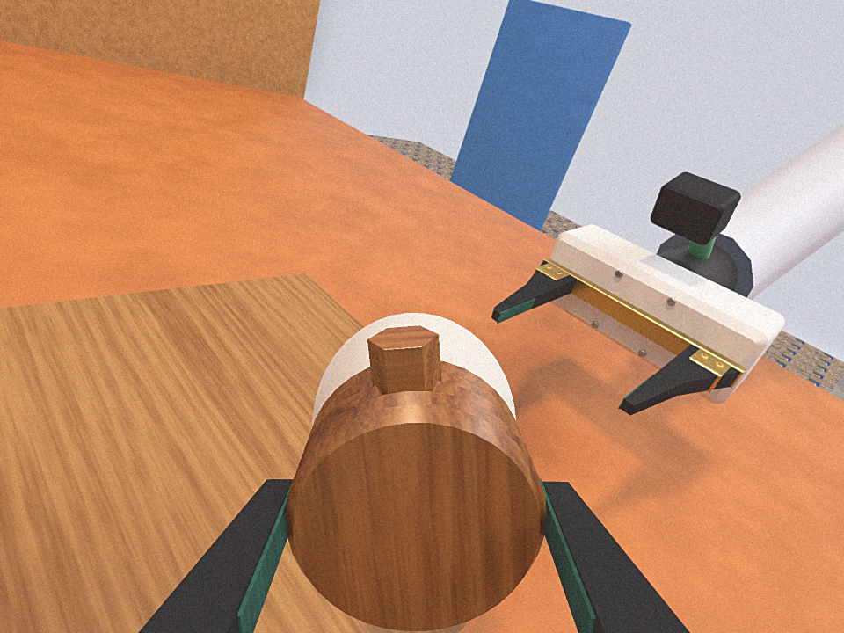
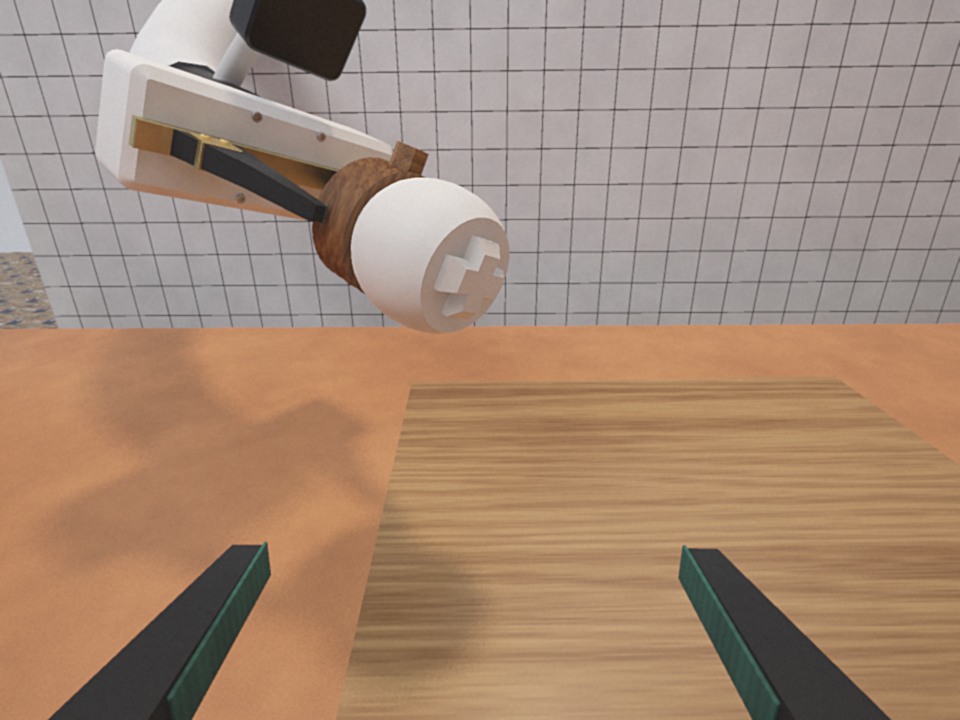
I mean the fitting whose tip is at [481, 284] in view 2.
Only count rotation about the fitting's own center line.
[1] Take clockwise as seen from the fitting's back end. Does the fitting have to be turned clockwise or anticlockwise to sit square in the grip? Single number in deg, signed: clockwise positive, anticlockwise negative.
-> 5

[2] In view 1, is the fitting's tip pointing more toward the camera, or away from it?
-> Away
